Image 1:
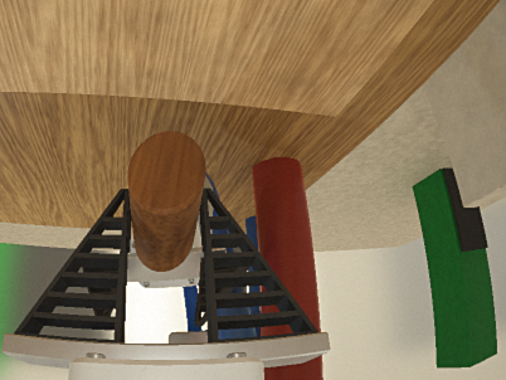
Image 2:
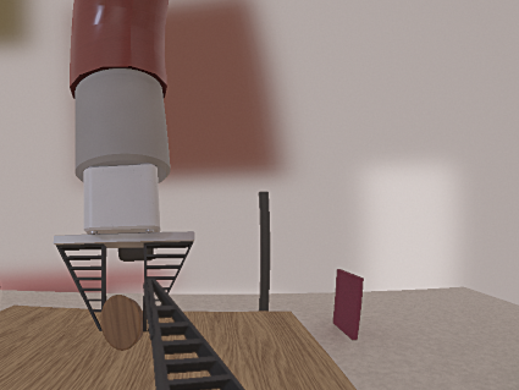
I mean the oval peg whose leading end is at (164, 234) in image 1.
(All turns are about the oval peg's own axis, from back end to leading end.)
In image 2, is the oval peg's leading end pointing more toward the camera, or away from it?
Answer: Toward

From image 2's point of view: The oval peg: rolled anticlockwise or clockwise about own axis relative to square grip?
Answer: Anticlockwise

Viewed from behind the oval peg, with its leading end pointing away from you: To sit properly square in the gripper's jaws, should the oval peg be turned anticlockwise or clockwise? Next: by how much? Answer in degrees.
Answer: Anticlockwise, 9 degrees

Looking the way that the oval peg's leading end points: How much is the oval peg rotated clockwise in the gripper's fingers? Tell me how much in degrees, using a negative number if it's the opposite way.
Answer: 9
